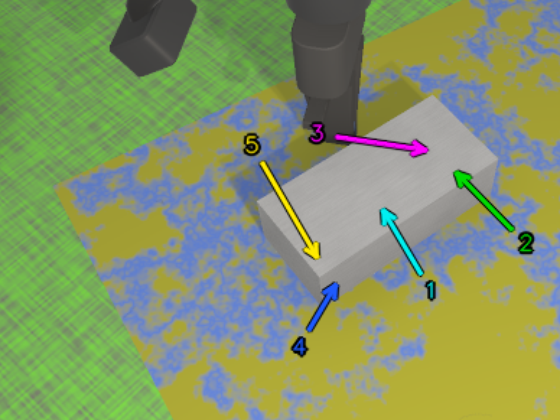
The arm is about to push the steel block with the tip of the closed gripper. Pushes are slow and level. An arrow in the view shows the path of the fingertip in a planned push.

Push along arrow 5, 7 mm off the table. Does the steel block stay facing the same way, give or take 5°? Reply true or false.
false
